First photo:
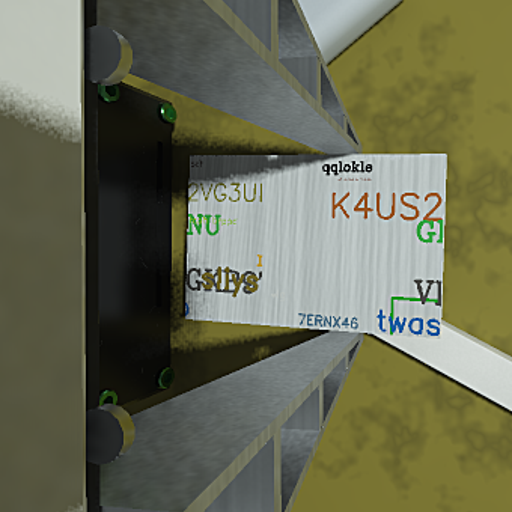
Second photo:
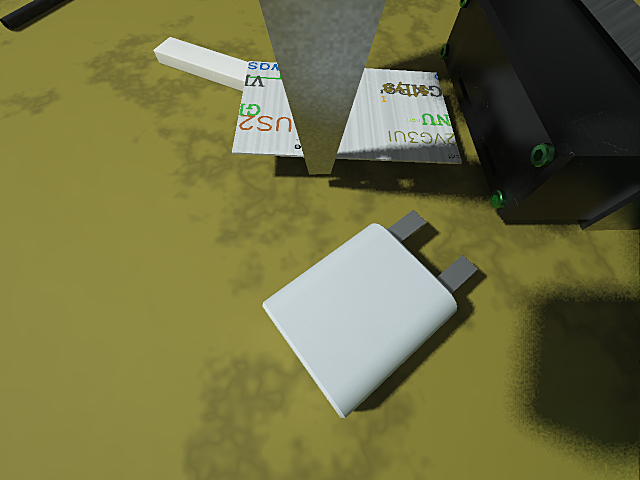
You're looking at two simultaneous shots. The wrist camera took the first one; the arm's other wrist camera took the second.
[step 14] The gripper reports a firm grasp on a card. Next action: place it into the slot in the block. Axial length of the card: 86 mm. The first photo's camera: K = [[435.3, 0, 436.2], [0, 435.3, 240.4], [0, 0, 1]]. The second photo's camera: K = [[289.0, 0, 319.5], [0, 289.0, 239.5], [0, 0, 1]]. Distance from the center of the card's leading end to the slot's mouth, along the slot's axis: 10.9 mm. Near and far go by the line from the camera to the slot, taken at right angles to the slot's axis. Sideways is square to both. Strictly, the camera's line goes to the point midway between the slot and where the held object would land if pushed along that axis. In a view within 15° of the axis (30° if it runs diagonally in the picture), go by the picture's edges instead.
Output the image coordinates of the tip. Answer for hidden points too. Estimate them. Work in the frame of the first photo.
[188, 237]
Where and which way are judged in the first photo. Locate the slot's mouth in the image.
[159, 224]
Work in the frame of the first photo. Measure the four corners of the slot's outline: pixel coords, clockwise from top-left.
[157, 140], [162, 142], [161, 306], [155, 307]
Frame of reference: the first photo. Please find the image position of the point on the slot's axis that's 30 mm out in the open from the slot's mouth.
[241, 224]
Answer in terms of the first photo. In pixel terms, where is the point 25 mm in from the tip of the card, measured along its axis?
[256, 239]
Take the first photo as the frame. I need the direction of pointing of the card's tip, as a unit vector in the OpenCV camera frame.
[-0.98, -0.03, 0.19]
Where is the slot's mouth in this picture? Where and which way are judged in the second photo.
[475, 121]
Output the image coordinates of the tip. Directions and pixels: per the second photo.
[447, 114]
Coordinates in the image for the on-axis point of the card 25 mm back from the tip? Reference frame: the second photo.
[389, 110]
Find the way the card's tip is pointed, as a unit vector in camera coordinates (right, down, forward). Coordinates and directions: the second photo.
[1.00, 0.03, 0.05]
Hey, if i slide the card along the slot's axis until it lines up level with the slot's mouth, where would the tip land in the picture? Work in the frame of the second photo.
[473, 114]
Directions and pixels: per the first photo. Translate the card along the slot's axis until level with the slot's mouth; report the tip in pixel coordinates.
[158, 237]
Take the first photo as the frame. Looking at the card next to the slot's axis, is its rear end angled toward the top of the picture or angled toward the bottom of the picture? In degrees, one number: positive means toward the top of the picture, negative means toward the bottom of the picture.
-1
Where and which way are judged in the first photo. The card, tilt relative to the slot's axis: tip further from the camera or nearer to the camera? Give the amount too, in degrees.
2° further
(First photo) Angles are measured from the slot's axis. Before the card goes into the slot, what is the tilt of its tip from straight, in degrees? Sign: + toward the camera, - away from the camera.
-2°
